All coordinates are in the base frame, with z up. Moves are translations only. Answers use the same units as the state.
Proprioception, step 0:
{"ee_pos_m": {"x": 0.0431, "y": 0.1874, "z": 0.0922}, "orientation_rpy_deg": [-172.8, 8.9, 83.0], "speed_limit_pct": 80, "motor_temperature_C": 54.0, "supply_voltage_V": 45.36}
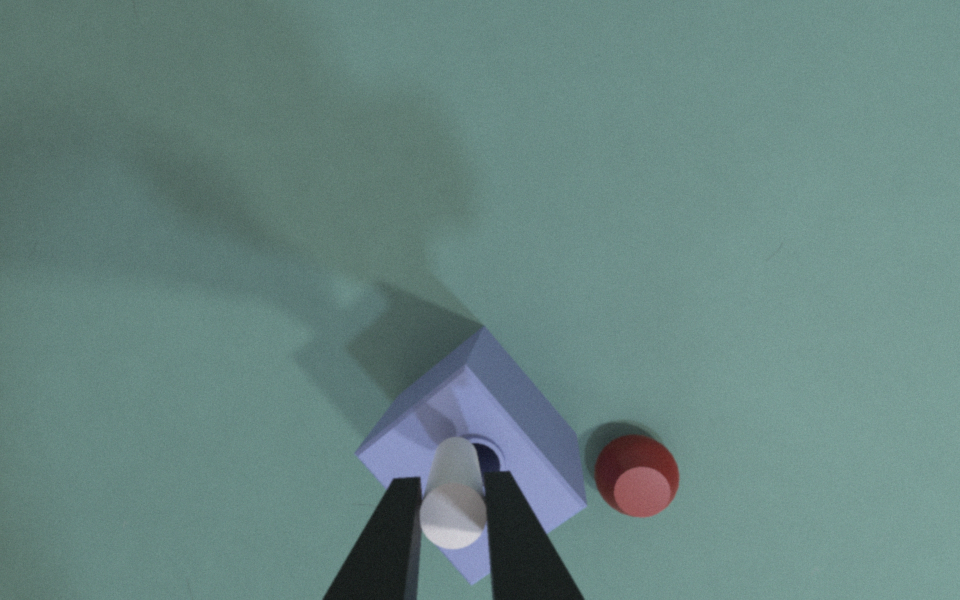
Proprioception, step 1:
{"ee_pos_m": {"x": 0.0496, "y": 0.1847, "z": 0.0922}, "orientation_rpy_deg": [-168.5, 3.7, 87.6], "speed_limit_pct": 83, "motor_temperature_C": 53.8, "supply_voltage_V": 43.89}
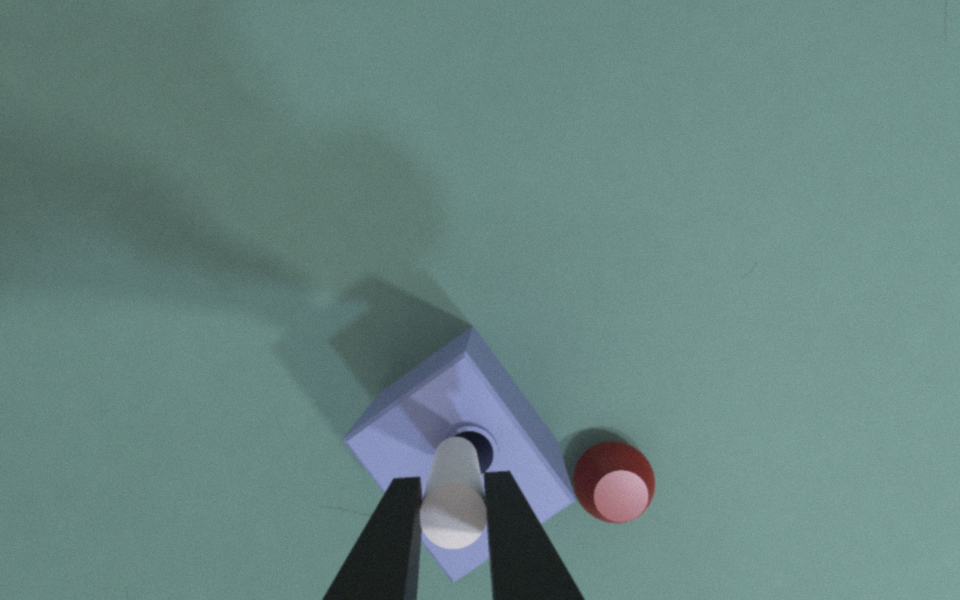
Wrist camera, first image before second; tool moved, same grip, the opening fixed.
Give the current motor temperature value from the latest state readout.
53.8 C
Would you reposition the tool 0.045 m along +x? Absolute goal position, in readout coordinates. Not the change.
{"x": 0.0946, "y": 0.1847, "z": 0.0922}
